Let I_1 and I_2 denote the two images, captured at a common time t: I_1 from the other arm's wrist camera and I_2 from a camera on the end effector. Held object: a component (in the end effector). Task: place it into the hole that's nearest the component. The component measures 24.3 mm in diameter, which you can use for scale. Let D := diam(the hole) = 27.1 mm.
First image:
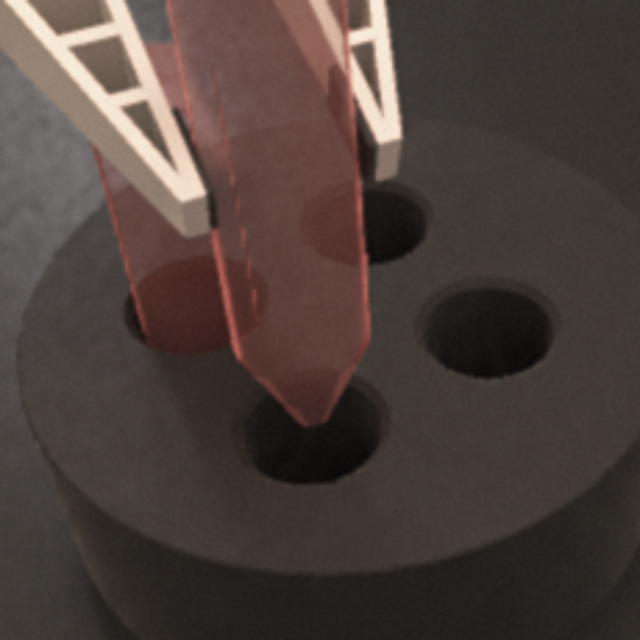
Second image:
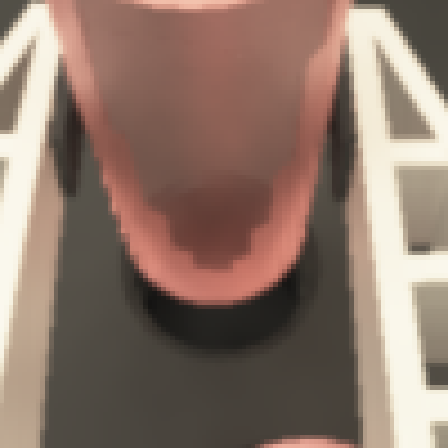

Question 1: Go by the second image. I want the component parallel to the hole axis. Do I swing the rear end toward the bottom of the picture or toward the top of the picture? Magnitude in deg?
Down, 2 degrees
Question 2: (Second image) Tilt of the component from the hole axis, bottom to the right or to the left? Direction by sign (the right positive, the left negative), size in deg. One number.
0
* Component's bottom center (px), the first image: [312, 414]
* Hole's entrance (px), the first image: [311, 424]
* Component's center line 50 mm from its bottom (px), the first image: [285, 210]
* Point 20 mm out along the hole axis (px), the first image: [300, 351]
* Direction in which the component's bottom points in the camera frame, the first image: [-0.01, 0.67, 0.75]
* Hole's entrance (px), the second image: [220, 264]
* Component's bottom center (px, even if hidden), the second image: [216, 257]
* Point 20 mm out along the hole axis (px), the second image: [218, 231]
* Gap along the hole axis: 0.3 cm
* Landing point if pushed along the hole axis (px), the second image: [217, 262]
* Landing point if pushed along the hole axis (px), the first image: [314, 425]
